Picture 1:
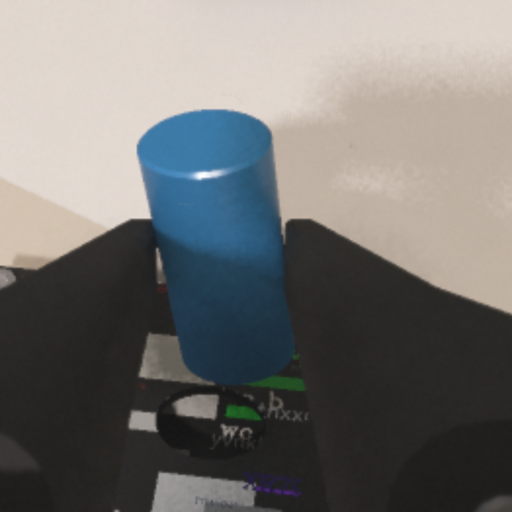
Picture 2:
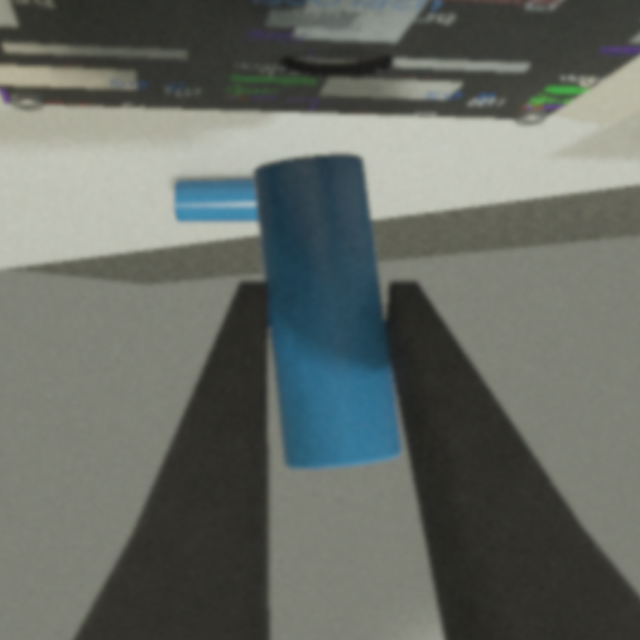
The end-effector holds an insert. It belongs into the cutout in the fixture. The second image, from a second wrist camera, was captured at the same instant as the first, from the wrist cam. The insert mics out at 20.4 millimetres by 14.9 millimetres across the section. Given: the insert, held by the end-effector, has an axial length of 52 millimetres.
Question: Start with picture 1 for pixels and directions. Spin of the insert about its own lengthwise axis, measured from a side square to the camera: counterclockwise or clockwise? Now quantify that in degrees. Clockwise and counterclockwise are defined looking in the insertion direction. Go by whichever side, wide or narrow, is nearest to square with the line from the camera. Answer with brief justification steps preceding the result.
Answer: Across its tip, its midline runs from [186, 355] to [291, 348]
Square to the camera, that would run from [186, 360] to [290, 343]
So it's rolled about 7° clockwise
Answer: clockwise, 7 degrees
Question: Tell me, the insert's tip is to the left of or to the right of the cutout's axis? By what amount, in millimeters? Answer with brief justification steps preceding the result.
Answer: Tip at [238, 351], cutout at [210, 422]
Gap along the axis ≈ 17.3 mm
Pushed straight in, it lands at [238, 403]
Its miss has a component of 28.1 px right
Scale that way ≈ 5.27 px/mm
Offset = 28.1 / 5.27 = 5.3 mm
Answer: right, 5.3 mm
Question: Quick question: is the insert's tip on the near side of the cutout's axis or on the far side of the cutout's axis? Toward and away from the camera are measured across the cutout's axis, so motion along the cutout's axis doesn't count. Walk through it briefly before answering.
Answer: Picture 1: tip at [238, 351], cutout at [210, 422]
Picture 2: tip at [307, 162], cutout at [336, 63]
Let g be the gap along the axis, d the offset away from picture 1's camera, and s the offset to the right in picture 1
s ≈ 5.3 mm
In picture 1 it looks 12.1 mm out along the axis: 0.51 g + 0.86 d - 0.02 s = 12.1
In picture 2 it looks 17.5 mm out along the axis: 0.94 g + 0.34 d - 0.03 s = 17.5
Solving: g = 17.4 mm, d = 3.9 mm
Answer: far side
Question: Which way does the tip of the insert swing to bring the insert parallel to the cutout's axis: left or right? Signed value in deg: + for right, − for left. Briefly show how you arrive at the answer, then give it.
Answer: Tip at [238, 351]
50 mm back along its center line: [205, 151]
If it were straight, that would be at [239, 159]
The difference has a component of 33.9 px left
At about 6.71 px/mm, that's 33.9 / 6.71 = 5.1 mm
Its rear end leans asin(5.1 / 50) = 6° that way, so its tip points right
Answer: -6
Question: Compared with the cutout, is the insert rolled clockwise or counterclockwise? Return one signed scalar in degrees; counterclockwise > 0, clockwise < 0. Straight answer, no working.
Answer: 7
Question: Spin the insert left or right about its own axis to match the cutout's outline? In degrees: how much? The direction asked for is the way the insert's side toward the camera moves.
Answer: left, 7 degrees
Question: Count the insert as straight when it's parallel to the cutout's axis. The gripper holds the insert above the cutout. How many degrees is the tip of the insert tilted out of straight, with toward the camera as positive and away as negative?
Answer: +2°
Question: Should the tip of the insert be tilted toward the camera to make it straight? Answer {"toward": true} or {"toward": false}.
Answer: {"toward": false}
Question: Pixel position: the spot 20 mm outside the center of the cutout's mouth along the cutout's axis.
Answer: [208, 362]
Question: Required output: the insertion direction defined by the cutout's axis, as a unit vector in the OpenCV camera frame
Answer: [0.01, 0.70, 0.71]
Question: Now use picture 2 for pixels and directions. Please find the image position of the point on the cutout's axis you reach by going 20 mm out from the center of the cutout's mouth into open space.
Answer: [339, 172]
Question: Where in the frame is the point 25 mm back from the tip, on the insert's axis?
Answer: [324, 301]
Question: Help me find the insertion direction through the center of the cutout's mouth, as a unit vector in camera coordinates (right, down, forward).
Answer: [-0.01, -0.98, 0.19]
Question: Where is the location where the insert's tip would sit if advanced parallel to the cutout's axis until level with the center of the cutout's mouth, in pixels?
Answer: [306, 70]
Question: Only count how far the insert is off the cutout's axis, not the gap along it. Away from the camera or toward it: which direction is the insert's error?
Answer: Away from the camera.
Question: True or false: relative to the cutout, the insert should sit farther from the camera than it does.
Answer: False
